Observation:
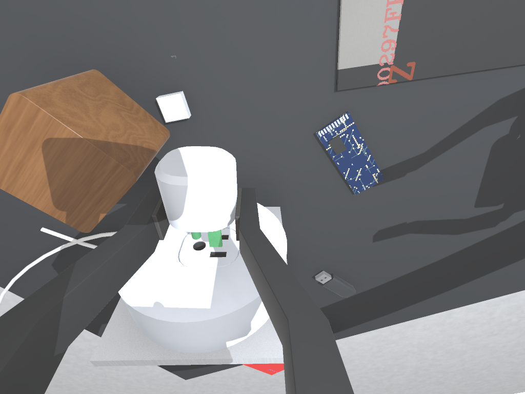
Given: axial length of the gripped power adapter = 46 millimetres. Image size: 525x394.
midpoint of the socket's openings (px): [210, 245]
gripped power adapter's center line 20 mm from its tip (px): [203, 208]
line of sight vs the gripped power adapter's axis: 44°
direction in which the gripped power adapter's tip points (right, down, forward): [-0.03, 0.78, 0.63]
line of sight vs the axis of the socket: 45°
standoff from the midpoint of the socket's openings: 7 mm
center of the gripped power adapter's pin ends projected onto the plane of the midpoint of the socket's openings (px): [209, 246]

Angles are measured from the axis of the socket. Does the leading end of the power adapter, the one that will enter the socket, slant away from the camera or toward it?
away

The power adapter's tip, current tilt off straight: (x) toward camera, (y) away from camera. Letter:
y

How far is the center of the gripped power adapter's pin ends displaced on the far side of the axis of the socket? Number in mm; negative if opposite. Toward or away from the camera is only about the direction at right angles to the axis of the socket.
0
